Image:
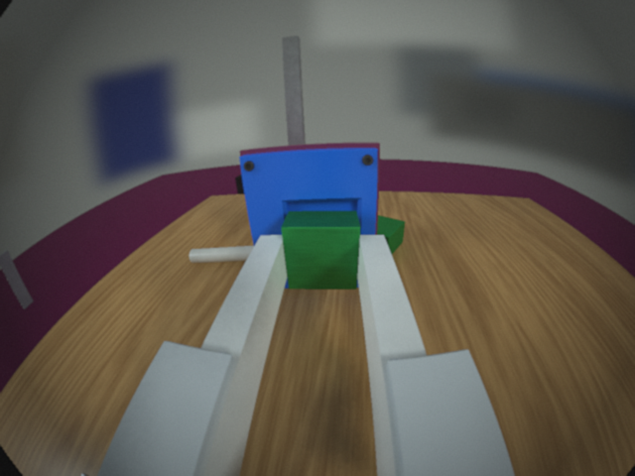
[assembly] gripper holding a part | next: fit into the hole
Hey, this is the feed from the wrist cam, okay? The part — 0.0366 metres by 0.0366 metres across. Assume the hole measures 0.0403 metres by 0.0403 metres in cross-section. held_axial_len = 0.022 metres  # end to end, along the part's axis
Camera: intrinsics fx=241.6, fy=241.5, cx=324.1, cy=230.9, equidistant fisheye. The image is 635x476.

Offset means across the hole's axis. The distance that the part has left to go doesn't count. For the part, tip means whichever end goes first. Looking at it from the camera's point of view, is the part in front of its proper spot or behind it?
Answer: behind
